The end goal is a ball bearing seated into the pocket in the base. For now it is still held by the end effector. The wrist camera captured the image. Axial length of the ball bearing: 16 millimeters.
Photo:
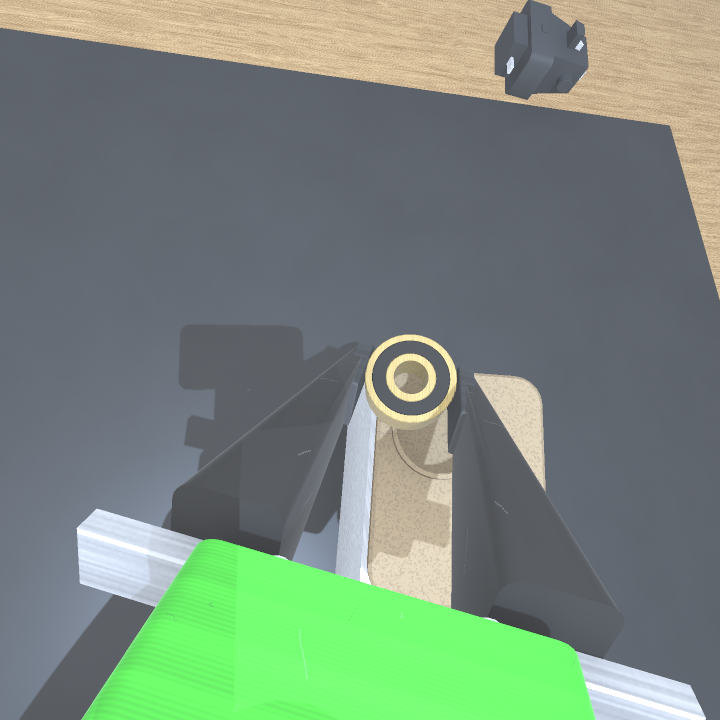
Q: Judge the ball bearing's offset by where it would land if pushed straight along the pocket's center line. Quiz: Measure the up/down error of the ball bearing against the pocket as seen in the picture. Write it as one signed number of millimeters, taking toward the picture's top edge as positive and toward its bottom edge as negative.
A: +15.5 mm
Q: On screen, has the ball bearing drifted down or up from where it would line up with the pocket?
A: Up
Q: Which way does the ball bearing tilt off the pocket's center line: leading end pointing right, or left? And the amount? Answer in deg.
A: right, 1°
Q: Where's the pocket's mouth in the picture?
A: (441, 429)
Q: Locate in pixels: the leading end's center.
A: (407, 388)
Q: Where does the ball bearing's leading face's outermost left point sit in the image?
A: (365, 388)
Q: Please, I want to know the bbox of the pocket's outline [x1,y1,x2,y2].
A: [398, 387, 483, 472]
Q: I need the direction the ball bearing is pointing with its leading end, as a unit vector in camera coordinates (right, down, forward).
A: [0.02, 0.30, 0.95]
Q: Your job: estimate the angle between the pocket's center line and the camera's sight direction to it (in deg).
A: 14°
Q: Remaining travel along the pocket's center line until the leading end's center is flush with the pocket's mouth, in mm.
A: Can't tell exactly from nearly end-on: roughly 0 to 14 mm. A look from the side would settle it.
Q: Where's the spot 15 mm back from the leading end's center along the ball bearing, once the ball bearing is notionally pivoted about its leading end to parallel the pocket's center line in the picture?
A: (411, 378)
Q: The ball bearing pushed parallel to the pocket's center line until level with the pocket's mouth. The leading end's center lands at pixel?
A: (406, 390)
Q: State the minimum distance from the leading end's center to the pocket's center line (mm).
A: 20.3 mm
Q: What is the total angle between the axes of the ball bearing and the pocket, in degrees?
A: 1°
